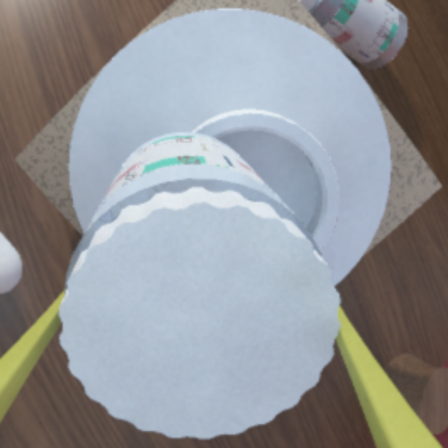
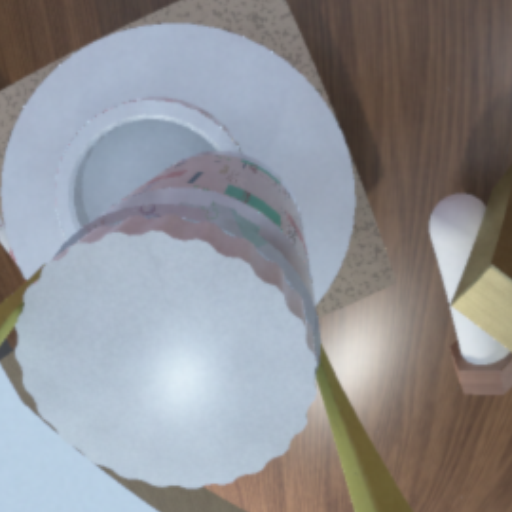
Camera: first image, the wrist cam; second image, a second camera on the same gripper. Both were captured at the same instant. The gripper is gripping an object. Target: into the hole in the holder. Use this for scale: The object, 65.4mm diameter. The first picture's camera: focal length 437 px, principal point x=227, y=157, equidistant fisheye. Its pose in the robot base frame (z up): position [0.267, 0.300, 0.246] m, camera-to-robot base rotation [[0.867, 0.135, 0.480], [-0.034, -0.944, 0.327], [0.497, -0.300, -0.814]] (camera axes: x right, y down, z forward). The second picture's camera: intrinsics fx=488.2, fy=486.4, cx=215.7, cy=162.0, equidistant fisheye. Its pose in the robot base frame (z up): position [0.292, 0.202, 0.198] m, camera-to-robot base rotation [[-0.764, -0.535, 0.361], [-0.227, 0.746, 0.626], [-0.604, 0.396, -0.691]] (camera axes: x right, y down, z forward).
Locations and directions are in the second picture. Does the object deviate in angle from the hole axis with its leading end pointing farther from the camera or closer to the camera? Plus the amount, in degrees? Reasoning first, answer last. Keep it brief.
Leading end at x=220, y=230
50 mm back along its center line: x=201, y=275
If it were straight, that would be at x=221, y=280
The difference has a component of 0.7 px closer to the camera
At about 2.99 px/mm, that's 0.7 / 2.99 = 0.2 mm
Its tail end leans asin(0.2 / 50) = 0° that way
Answer: 0 deg
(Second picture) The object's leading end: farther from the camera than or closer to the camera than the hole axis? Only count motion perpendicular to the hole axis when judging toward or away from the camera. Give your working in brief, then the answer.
The second picture: leading end at x=220, y=230, hole at x=151, y=202
The first picture: leading end at x=184, y=204, hole at x=250, y=204
Let g be the gap along the axis, d the offset away from the second picture's camera, and s the offset to the right in the second picture
s ≈ 29.7 mm
In the second picture it looks -2.1 mm out along the axis: 0.28 g + 0.93 d - 0.25 s = -2.1
In the first picture it looks -5.2 mm out along the axis: 0.28 g - 0.95 d - 0.1 s = -5.2
Solving: g = 5.7 mm, d = 4.0 mm
Answer: Farther
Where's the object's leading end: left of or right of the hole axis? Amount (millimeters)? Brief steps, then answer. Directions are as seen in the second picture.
Leading end at x=220, y=230, hole at x=151, y=202
Gap along the axis ≈ 5.8 mm
Pushed straight in, it lands at x=220, y=226
Its miss has a component of 72.2 px right
Scale that way ≈ 2.43 px/mm
Offset = 72.2 / 2.43 = 29.7 mm
Answer: Right, 29.7 mm
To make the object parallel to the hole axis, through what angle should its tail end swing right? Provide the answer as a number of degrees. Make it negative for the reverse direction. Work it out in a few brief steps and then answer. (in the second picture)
Leading end at x=220, y=230
50 mm back along its center line: x=201, y=275
If it were straight, that would be at x=221, y=280
The difference has a component of 21.0 px left
At about 3.28 px/mm, that's 21.0 / 3.28 = 6.4 mm
Its tail end leans asin(6.4 / 50) = 7° that way, so its leading end points right
Answer: 7
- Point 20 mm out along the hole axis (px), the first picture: x=253, y=217
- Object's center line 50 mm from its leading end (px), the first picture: x=189, y=244
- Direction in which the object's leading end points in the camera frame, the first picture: [-0.13, -0.17, 0.98]
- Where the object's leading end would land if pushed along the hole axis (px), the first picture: x=185, y=201
